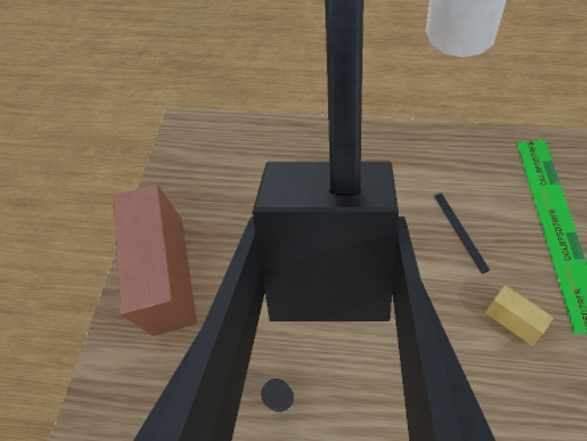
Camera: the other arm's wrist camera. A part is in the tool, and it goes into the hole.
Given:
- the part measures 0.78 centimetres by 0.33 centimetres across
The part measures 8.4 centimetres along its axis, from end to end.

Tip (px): (345, 190)
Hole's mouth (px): (345, 190)
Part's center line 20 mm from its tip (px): (344, 116)
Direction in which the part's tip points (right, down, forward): [0.00, 0.77, 0.64]
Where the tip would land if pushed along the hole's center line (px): (345, 190)
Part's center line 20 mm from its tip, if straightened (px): (344, 116)

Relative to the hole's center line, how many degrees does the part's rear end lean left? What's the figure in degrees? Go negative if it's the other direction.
0

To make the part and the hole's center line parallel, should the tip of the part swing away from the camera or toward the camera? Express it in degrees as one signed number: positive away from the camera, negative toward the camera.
0

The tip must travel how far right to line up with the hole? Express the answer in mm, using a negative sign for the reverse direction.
-0.1
